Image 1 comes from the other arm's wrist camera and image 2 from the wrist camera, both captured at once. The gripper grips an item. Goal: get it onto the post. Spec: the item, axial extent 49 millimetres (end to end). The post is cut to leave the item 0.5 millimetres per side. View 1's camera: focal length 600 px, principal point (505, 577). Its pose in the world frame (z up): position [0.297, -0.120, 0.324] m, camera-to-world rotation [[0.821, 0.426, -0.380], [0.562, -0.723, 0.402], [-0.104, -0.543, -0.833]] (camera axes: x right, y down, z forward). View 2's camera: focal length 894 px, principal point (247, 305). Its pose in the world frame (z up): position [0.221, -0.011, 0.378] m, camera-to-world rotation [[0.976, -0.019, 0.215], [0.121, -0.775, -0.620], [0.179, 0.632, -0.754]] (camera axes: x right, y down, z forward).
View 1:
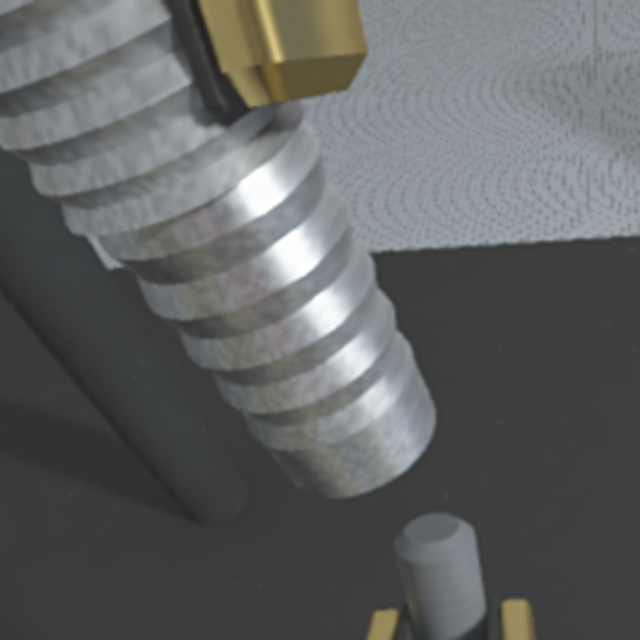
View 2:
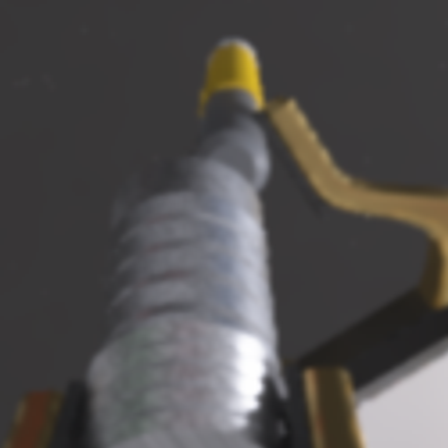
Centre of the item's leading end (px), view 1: (360, 437)
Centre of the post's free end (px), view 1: (432, 527)
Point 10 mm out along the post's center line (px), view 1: (420, 467)
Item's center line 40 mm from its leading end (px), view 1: (150, 89)
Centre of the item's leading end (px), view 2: (187, 217)
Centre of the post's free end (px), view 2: (230, 170)
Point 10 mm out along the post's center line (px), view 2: (230, 185)
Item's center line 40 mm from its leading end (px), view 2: (188, 427)
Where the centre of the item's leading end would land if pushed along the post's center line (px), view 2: (191, 191)
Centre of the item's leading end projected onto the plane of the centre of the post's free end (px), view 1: (384, 530)
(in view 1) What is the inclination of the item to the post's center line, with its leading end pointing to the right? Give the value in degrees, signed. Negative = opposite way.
13
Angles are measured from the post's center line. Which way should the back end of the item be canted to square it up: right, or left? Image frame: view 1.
It should be canted right.
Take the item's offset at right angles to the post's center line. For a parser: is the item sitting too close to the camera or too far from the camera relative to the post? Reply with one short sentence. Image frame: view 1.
It is too far from the camera.
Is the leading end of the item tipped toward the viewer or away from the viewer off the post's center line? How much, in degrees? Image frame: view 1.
Away, 17 degrees
